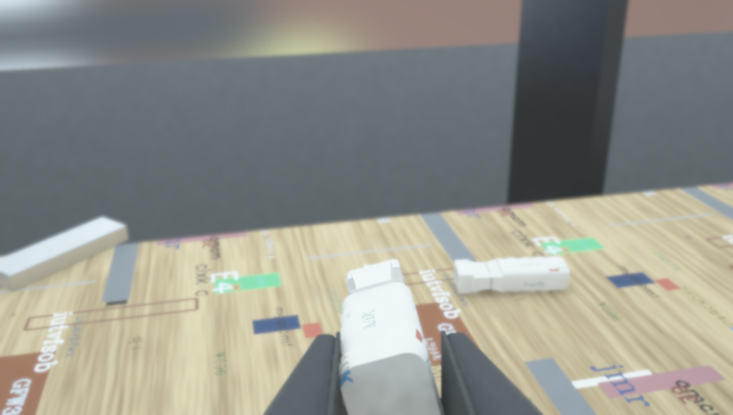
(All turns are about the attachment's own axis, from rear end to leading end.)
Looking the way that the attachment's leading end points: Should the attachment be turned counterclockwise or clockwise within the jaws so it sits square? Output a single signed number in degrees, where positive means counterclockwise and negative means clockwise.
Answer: -15
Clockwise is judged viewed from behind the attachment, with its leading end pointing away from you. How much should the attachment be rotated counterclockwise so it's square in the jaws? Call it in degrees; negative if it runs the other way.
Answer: -15
